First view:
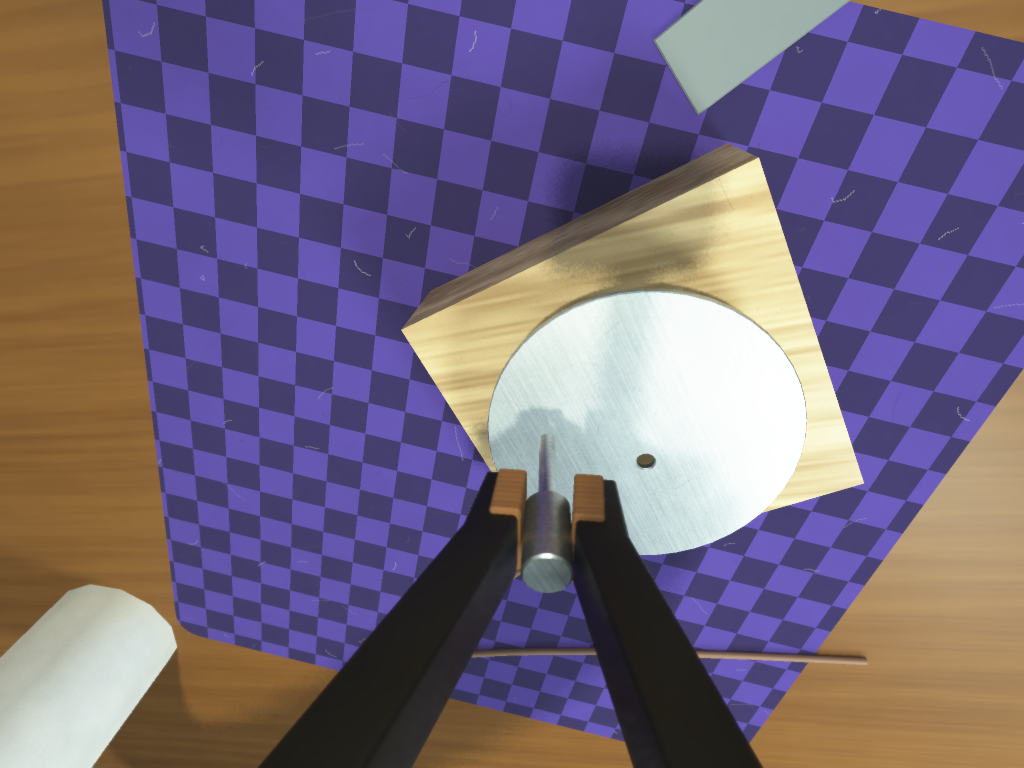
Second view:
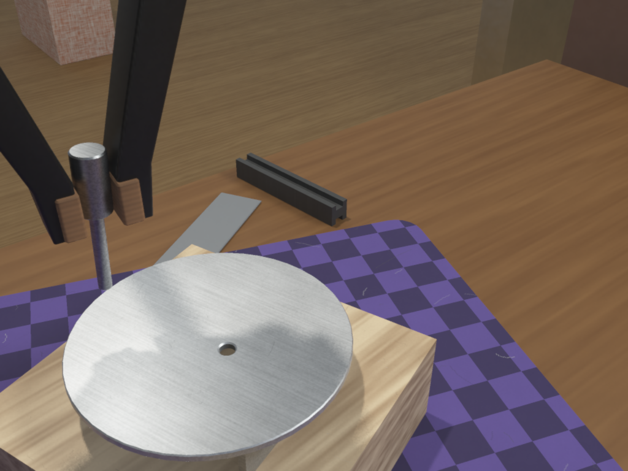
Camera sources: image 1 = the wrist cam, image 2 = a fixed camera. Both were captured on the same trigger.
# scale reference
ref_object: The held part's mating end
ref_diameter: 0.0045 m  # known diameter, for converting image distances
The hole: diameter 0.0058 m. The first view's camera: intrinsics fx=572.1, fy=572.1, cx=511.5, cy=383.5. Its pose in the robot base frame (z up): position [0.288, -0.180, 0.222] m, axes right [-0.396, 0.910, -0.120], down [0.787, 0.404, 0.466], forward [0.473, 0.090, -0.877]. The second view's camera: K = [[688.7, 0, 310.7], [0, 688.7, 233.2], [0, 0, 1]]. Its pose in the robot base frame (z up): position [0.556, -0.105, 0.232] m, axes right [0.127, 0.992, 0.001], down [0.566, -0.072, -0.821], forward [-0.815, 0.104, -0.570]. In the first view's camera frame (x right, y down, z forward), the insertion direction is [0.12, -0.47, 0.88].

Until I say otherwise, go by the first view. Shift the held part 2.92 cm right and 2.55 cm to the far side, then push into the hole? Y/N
No. Tilt the held part's rear end 4° left, pivoting on its tip. Then make that move, and push it straight in.
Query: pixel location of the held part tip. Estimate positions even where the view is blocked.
[547, 439]
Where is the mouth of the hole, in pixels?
[645, 461]
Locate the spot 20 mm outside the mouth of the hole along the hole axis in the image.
[651, 500]
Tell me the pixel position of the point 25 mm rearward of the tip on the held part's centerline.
[547, 496]
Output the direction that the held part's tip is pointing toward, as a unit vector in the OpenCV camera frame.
[0.06, -0.47, 0.88]
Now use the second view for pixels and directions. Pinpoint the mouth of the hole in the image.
[227, 348]
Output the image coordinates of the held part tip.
[105, 287]
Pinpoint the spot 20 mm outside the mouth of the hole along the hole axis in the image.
[222, 304]
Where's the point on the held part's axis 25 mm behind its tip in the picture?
[97, 223]
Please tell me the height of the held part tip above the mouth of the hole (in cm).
2.46
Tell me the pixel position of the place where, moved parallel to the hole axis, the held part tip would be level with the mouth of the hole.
[117, 342]
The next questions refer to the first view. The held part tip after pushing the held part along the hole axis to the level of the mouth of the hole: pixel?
[552, 396]
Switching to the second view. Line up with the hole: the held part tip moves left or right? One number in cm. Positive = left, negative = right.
-3.64
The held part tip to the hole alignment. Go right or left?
right
